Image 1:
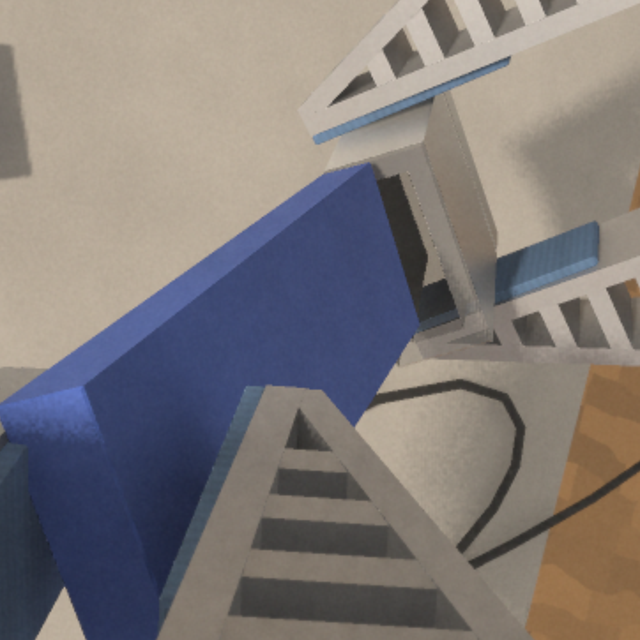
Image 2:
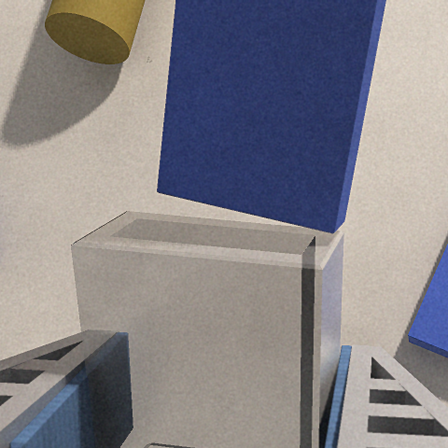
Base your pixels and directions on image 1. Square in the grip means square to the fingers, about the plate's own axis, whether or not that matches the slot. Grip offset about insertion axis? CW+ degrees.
-21°
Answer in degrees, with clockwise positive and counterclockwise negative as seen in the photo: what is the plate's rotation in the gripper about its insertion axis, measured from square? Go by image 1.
-21°
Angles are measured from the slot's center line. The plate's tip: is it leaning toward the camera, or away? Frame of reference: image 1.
away
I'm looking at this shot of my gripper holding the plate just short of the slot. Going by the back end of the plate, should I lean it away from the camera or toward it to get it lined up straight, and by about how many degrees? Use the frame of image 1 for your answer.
Away from the camera, 4°
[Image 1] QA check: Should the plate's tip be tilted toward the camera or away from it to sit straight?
The tip should be tilted 4° toward the camera.
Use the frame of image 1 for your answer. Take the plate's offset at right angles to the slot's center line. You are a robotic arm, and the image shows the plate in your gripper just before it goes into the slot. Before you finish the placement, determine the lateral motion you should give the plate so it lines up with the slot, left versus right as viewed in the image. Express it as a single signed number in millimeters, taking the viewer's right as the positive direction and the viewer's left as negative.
+5.2 mm
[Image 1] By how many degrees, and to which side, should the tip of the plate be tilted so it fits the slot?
8° to the left
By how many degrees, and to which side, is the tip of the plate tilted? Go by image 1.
8° to the right
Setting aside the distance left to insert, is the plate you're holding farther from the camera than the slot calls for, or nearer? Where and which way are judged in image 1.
Nearer
